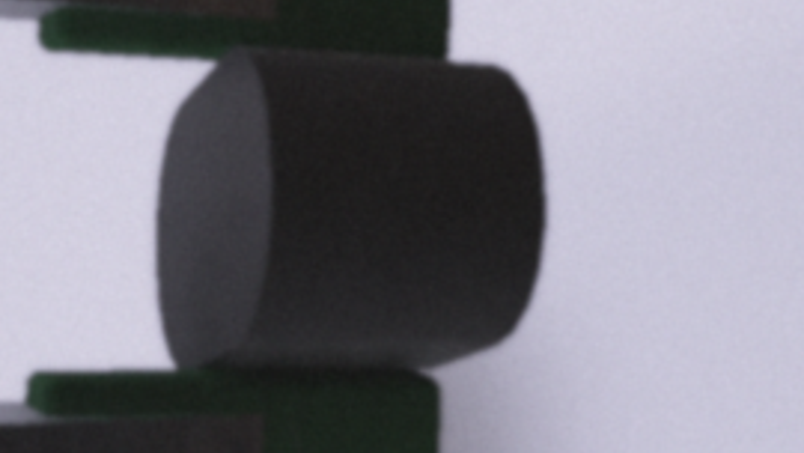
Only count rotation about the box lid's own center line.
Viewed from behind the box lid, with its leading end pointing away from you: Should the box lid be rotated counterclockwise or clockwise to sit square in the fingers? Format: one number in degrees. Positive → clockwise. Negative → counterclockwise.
13
